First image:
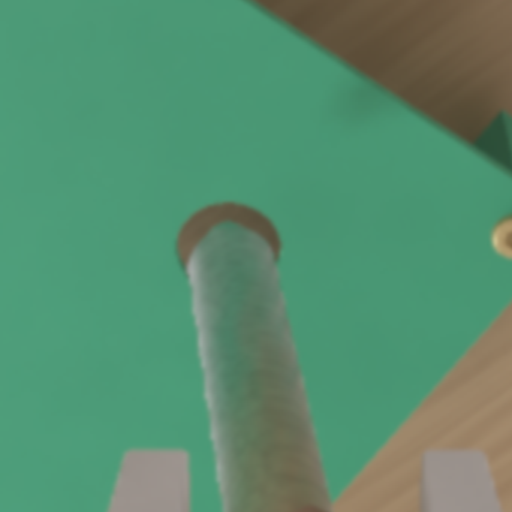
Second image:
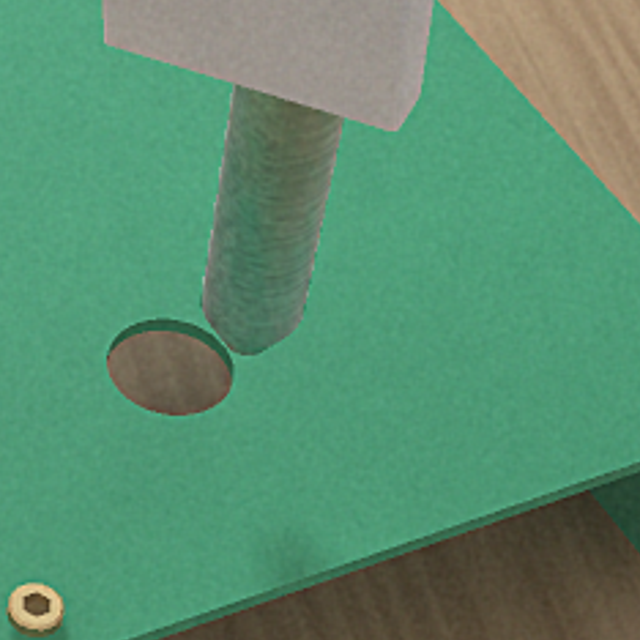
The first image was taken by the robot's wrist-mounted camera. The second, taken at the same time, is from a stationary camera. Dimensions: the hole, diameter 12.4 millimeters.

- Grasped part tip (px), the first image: [226, 239]
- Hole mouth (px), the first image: [228, 248]
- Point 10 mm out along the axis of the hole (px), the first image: [225, 296]
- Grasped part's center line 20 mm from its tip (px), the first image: [246, 342]
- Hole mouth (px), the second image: [170, 366]
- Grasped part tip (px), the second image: [246, 336]
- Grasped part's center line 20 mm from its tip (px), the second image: [268, 211]
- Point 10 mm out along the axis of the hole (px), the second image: [185, 299]
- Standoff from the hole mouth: 0.009 m
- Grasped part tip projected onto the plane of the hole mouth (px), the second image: [231, 395]
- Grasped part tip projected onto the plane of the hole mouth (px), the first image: [229, 199]

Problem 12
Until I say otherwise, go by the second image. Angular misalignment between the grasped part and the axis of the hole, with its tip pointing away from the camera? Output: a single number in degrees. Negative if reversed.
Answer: 8

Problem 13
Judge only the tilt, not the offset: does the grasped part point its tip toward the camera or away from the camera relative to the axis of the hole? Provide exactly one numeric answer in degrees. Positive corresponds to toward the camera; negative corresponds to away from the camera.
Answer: -8

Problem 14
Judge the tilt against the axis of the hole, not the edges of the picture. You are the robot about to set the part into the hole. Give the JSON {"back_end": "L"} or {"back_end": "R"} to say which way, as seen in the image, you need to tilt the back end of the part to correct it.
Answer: {"back_end": "R"}

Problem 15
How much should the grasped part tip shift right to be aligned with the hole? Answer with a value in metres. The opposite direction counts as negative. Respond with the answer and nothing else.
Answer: -0.006

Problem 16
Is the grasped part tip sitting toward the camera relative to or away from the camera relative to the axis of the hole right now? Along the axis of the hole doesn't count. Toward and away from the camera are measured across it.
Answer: Toward

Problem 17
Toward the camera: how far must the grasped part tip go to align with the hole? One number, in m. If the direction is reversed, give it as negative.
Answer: -0.002

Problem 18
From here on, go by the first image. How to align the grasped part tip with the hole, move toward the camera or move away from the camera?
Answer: Away

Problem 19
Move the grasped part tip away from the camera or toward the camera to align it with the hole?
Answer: Away
